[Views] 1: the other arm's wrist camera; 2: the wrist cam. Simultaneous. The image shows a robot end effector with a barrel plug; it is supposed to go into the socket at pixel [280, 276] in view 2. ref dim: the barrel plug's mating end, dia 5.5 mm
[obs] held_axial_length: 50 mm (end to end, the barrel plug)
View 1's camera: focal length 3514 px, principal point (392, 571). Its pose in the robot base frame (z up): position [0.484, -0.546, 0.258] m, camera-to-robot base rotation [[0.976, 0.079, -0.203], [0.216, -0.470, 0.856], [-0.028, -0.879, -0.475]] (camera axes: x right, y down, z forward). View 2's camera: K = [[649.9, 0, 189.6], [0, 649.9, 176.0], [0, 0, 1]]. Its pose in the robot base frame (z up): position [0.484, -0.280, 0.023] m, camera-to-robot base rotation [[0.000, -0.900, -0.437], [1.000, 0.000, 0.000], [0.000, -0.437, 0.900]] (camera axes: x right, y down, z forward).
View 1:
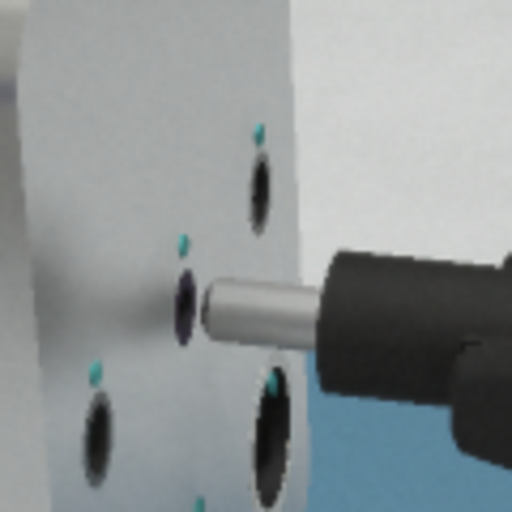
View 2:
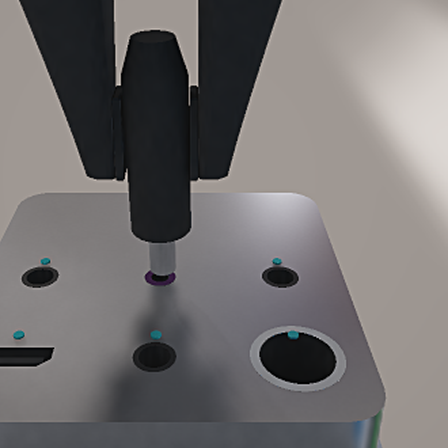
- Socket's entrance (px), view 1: (260, 193)
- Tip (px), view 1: (207, 308)
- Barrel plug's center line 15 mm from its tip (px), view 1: (380, 327)
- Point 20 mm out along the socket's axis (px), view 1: (477, 206)
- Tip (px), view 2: (163, 270)
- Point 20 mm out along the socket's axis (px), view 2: (286, 192)
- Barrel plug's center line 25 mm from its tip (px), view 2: (158, 164)
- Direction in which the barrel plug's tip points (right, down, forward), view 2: [0.02, 0.88, 0.47]
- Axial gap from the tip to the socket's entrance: 1.7 mm
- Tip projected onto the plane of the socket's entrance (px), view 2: (163, 277)
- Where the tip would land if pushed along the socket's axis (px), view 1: (187, 306)

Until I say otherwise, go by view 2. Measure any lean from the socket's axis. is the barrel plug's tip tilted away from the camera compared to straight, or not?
yes

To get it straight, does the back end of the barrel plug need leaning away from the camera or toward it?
Away from the camera

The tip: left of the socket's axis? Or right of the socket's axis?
Left

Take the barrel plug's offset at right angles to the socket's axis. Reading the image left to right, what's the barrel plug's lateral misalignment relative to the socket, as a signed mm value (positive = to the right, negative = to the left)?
-24.7 mm

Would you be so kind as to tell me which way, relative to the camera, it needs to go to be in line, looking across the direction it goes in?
Away from the camera

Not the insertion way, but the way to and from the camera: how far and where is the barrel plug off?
1.7 mm too close to the camera

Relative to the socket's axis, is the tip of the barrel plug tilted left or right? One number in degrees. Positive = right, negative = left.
1

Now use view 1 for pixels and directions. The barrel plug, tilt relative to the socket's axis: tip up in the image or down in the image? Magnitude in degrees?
2 degrees up
